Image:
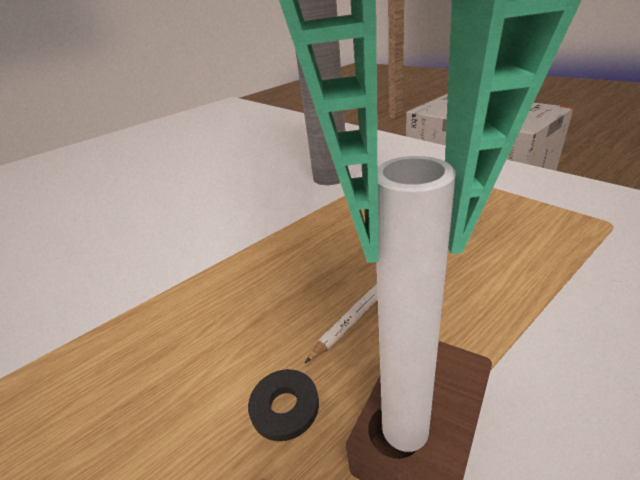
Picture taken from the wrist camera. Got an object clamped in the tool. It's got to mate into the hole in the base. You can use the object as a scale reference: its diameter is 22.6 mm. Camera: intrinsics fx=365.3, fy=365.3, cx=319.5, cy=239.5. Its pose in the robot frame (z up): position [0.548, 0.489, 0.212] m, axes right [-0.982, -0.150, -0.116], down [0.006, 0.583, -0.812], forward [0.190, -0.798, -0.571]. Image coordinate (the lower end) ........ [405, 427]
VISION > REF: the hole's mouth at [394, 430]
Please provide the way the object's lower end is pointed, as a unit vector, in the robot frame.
[0.00, 0.00, -1.00]
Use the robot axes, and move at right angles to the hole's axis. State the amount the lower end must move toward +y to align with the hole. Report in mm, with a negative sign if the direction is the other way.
+0.9
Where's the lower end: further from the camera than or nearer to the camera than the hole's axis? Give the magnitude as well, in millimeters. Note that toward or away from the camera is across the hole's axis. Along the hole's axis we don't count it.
Further, 1.1 mm
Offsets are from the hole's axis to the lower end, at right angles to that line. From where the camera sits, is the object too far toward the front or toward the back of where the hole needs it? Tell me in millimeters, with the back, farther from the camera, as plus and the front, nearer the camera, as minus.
+1.1 mm
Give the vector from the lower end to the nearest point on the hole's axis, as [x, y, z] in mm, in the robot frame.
[5.0, 0.9, 0.0]
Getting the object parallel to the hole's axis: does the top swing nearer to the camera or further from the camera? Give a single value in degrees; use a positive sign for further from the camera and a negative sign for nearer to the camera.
0
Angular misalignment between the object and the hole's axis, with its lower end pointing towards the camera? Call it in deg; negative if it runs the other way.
0
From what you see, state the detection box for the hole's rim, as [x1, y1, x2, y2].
[368, 405, 422, 458]
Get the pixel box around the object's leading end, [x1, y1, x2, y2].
[382, 406, 428, 451]
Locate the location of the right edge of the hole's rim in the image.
[422, 434]
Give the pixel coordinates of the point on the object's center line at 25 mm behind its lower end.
[406, 399]
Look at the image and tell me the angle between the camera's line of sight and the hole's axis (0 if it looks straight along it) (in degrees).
27°
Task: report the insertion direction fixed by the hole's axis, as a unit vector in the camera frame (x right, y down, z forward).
[0.12, 0.81, 0.57]
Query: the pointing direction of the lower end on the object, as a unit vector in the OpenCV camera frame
[0.12, 0.81, 0.57]
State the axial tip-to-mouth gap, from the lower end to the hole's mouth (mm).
1.7 mm
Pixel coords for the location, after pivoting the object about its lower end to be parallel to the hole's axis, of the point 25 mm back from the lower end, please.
[406, 399]
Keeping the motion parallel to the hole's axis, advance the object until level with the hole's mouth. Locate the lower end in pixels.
[405, 429]
